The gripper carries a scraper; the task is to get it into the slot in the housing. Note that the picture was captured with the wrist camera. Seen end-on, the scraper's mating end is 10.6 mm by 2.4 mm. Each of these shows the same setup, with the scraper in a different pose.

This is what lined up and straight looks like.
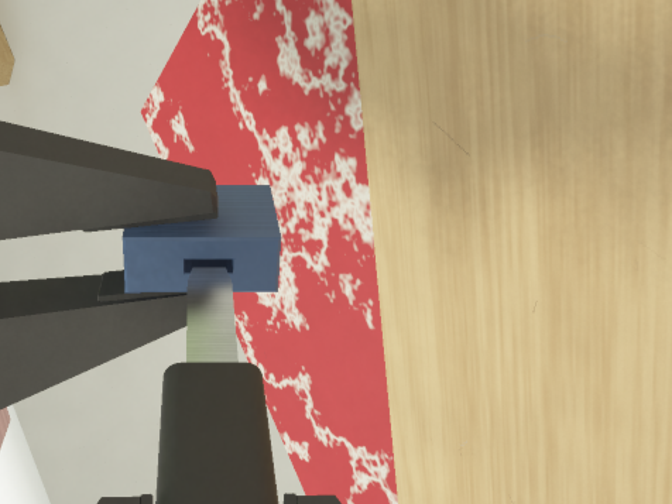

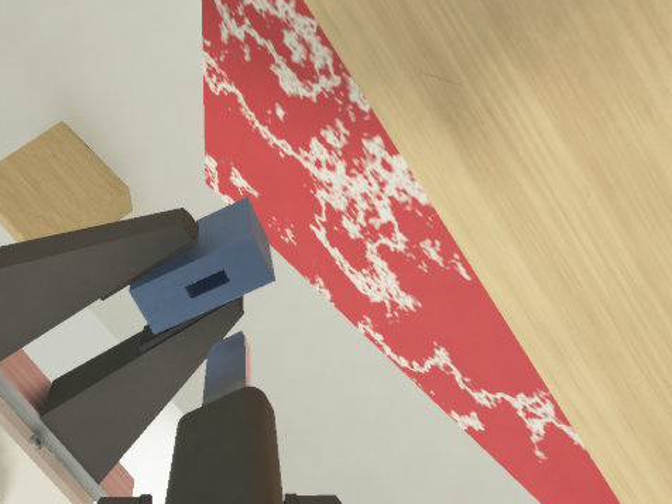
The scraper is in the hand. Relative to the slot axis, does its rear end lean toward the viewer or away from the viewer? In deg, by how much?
8° toward
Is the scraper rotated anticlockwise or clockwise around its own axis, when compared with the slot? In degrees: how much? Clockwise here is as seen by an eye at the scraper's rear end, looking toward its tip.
1° anticlockwise
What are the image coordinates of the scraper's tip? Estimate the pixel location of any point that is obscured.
(228, 339)
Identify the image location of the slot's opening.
(207, 284)
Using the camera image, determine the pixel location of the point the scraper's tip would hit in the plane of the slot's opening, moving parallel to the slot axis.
(227, 297)
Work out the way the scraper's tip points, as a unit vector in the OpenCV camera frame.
[0.03, -0.31, 0.95]

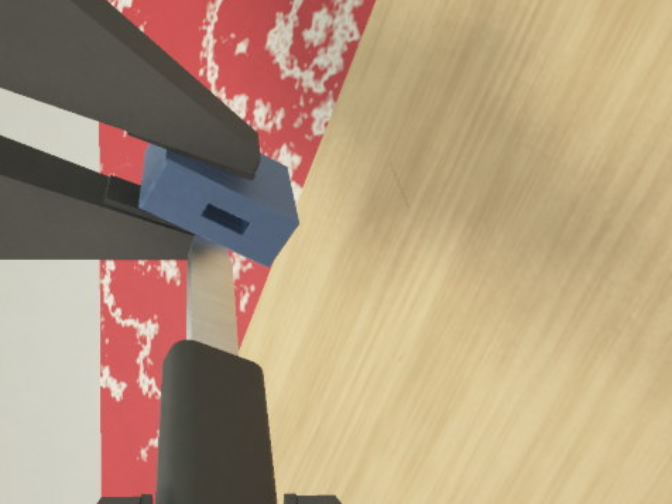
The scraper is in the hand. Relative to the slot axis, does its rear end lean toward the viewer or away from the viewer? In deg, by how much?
0°
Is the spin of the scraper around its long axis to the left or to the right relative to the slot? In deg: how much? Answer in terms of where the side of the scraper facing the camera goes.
3° left
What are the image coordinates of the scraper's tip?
(209, 242)
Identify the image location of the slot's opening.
(225, 219)
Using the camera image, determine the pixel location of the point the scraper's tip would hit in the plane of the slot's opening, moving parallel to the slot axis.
(208, 214)
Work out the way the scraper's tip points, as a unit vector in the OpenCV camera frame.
[-0.02, -0.58, 0.81]

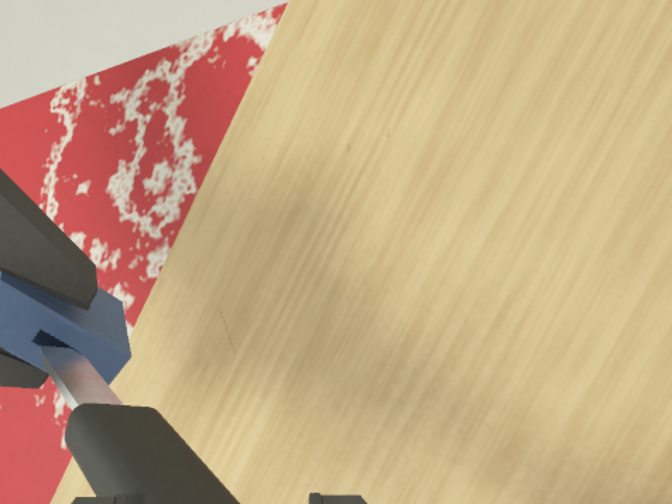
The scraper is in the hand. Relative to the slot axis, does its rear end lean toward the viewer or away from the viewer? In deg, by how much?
9° toward
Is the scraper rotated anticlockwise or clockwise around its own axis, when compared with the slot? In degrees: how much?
22° anticlockwise
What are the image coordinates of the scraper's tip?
(55, 349)
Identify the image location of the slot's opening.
(56, 347)
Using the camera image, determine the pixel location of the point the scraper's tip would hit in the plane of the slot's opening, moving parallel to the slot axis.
(55, 342)
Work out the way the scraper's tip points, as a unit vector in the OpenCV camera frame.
[-0.41, -0.29, 0.87]

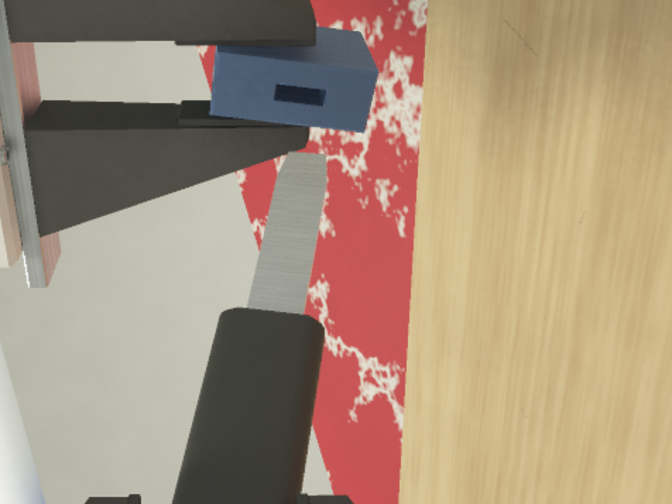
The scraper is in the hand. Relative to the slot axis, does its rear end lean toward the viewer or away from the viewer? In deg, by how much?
15° away
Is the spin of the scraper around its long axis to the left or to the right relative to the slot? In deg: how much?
9° left
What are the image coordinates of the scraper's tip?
(307, 155)
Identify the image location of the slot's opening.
(300, 95)
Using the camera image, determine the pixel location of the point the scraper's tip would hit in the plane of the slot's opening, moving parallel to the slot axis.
(299, 111)
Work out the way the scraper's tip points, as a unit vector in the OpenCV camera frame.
[0.20, -0.78, 0.59]

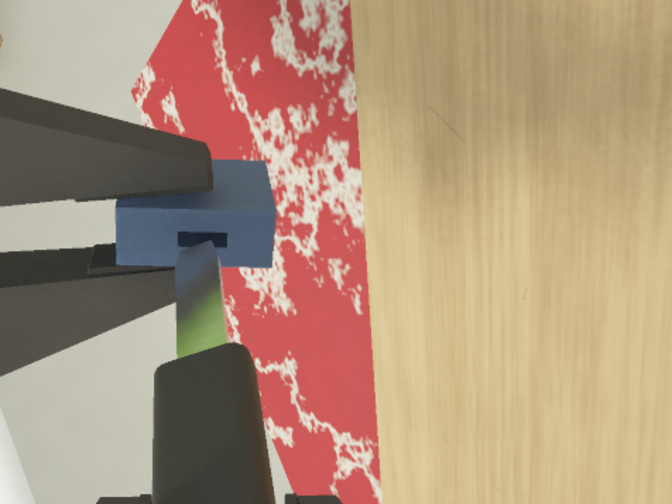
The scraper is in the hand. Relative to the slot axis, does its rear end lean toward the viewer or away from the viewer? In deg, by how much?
3° away
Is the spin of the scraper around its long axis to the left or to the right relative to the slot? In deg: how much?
22° left
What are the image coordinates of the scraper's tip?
(196, 247)
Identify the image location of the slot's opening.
(202, 240)
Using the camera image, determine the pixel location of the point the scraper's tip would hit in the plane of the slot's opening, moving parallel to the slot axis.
(196, 243)
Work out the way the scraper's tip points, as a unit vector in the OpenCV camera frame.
[-0.05, -0.57, 0.82]

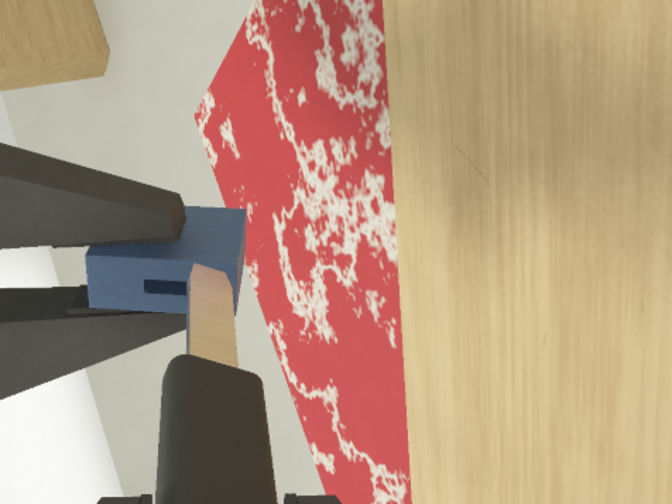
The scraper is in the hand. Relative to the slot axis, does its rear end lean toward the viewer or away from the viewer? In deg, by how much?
2° toward
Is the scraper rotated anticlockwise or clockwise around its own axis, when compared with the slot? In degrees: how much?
19° clockwise
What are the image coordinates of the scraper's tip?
(209, 269)
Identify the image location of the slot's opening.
(167, 288)
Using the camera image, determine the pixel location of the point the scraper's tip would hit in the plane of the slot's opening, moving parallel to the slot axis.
(210, 263)
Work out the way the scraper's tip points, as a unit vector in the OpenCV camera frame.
[-0.02, -0.51, 0.86]
